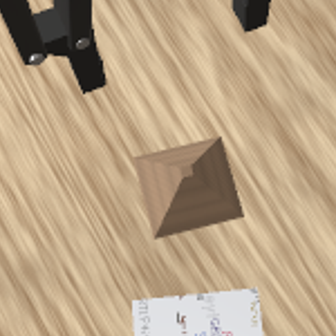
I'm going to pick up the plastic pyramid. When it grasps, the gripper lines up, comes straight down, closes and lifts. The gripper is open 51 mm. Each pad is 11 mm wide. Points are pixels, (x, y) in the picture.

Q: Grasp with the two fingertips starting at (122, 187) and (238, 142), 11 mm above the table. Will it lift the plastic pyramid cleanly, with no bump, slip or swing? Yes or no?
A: No
